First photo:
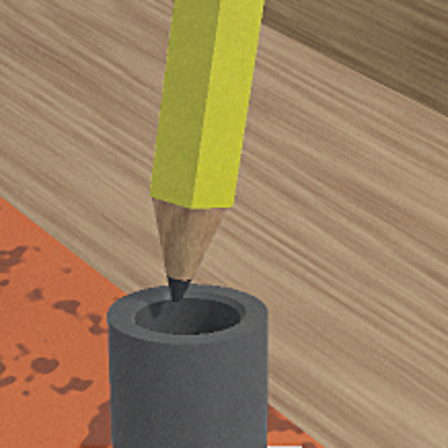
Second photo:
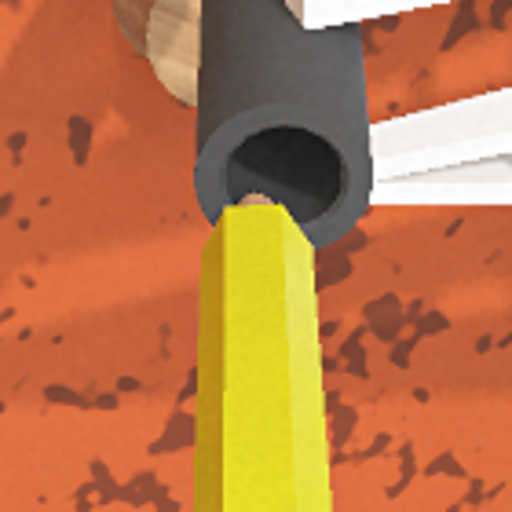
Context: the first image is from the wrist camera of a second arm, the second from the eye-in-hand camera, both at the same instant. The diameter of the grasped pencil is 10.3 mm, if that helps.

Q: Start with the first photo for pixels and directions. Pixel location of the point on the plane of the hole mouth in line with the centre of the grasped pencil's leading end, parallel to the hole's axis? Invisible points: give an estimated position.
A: (176, 302)
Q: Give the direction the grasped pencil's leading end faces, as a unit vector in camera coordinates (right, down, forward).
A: [-0.13, 0.95, 0.30]
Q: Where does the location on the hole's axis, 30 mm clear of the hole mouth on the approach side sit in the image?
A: (183, 38)
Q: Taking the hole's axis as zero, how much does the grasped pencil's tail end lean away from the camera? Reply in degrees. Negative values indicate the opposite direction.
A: -0.8
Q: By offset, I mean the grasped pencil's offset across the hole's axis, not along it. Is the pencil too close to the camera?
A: No.
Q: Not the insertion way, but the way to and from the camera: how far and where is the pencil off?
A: 2.9 mm too far from the camera
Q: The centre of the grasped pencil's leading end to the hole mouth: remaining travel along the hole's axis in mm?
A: 0.2 mm
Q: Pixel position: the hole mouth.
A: (187, 312)
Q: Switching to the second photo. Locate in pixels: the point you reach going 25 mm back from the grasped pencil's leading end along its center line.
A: (257, 310)
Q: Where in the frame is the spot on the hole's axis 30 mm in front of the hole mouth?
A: (288, 364)
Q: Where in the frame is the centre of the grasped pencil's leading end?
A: (255, 194)
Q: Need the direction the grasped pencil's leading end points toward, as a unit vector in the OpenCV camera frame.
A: [0.02, -0.45, 0.89]
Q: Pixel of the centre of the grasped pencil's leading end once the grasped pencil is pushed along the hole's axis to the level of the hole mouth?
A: (255, 193)
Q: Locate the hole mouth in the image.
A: (283, 181)
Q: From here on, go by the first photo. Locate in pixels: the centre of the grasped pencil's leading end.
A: (176, 300)
